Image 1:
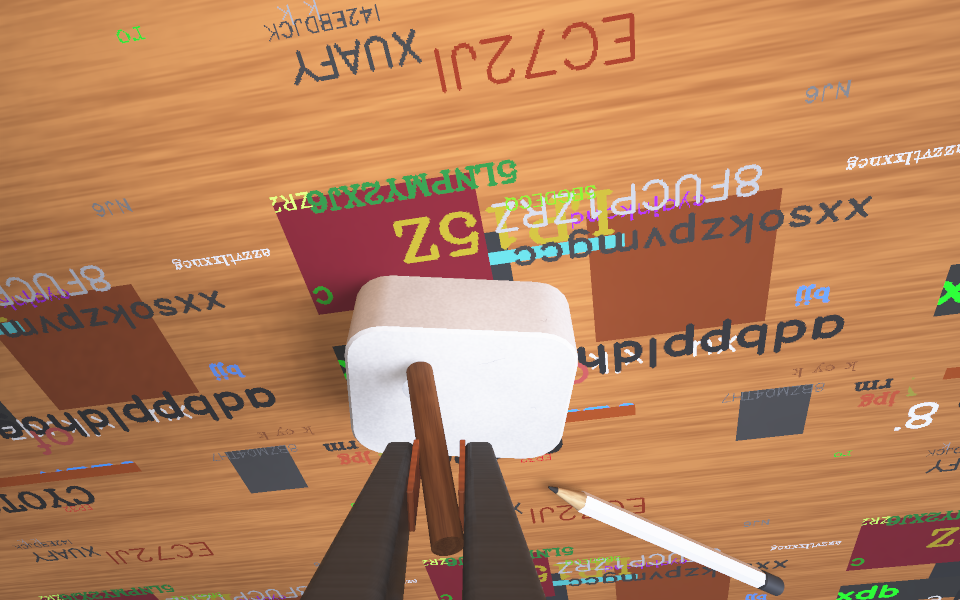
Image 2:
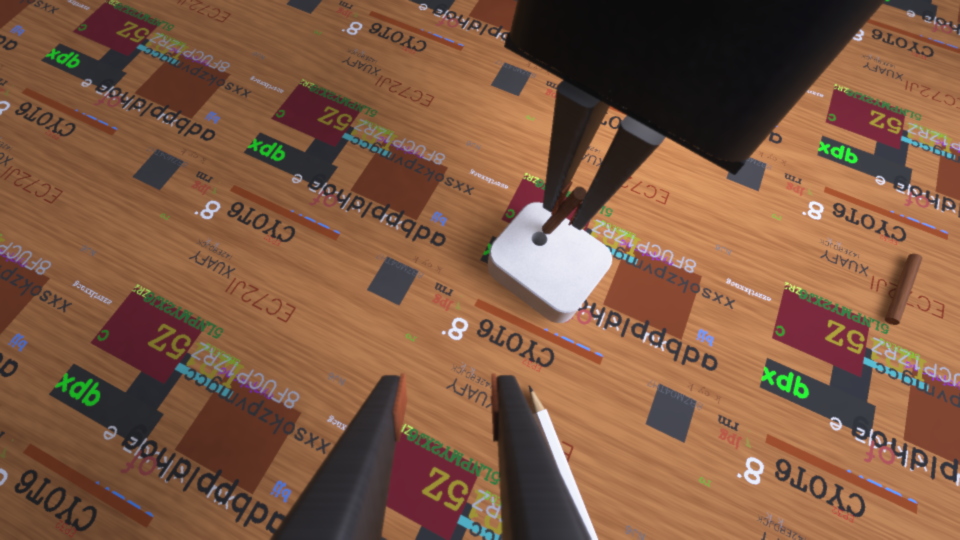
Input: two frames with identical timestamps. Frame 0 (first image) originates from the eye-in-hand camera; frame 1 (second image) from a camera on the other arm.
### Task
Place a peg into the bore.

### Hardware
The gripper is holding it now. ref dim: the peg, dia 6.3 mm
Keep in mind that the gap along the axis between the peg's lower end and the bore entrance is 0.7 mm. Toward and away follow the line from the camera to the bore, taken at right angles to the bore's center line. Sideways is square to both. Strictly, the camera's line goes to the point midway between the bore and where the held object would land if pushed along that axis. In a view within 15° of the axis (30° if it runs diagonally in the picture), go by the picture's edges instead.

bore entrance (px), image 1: [419, 389]
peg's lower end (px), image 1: [419, 371]
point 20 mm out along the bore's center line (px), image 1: [413, 456]
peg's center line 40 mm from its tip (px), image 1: [443, 519]
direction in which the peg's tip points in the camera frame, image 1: [-0.18, -0.61, 0.77]
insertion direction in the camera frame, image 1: [0.00, -0.62, 0.78]
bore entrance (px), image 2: [539, 238]
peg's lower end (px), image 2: [547, 229]
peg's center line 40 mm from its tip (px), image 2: [575, 198]
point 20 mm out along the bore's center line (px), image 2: [545, 221]
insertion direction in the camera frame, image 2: [-0.03, 0.38, 0.92]
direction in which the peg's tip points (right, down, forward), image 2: [-0.17, 0.27, 0.95]
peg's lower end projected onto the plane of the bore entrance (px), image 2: [547, 229]
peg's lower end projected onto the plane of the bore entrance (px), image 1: [419, 368]
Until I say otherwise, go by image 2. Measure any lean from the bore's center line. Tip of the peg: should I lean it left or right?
Right.
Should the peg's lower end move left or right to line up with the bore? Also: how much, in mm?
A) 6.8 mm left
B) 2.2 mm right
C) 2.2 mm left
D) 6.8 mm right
C
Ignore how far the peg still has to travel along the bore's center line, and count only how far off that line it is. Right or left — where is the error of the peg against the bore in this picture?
Right
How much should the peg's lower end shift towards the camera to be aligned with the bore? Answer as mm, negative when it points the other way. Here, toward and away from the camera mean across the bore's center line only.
6.7
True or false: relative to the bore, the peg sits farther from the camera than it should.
True
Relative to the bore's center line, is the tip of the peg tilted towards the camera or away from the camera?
away
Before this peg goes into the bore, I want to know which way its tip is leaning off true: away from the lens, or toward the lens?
Away from the lens
